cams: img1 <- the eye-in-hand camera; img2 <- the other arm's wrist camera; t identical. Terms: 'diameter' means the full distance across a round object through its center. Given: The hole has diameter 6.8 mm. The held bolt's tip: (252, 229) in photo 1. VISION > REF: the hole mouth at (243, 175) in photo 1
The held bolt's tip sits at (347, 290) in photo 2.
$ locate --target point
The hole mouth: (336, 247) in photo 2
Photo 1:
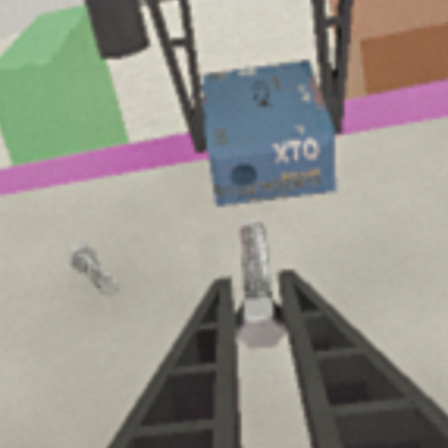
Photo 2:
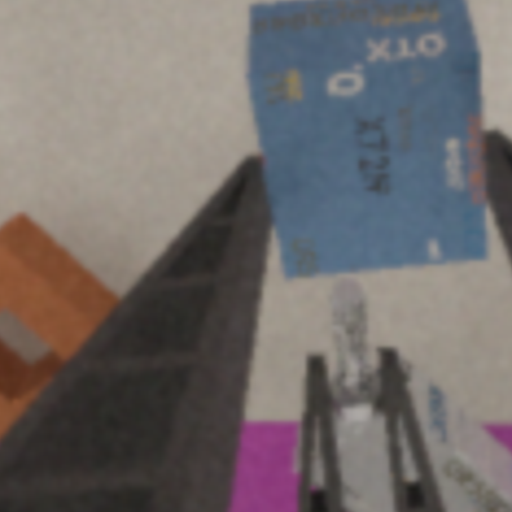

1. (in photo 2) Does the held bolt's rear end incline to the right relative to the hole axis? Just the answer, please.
no
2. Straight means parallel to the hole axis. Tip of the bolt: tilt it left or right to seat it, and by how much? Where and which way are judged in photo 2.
Left by 2°
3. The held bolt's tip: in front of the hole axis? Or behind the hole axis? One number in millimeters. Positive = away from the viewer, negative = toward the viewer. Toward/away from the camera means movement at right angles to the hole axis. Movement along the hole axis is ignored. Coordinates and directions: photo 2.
4.5
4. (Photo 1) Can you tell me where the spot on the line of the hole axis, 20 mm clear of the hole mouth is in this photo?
(250, 228)
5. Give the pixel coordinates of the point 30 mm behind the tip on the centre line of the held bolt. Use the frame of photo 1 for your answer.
(260, 330)
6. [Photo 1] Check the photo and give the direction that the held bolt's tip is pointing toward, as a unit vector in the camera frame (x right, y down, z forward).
[0.01, -0.60, 0.80]
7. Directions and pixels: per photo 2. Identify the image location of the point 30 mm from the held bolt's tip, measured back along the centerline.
(356, 398)
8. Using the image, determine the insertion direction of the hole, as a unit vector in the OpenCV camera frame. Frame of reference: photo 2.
[-0.11, -0.83, -0.54]
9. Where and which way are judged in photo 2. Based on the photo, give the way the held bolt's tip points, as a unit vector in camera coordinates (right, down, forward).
[-0.08, -0.82, -0.56]
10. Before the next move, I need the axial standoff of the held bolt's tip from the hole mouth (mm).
15.0 mm
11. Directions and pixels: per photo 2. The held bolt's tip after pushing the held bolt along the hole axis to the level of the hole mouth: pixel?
(338, 226)
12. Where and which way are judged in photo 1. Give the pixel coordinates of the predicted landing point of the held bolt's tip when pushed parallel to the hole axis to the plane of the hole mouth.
(247, 190)
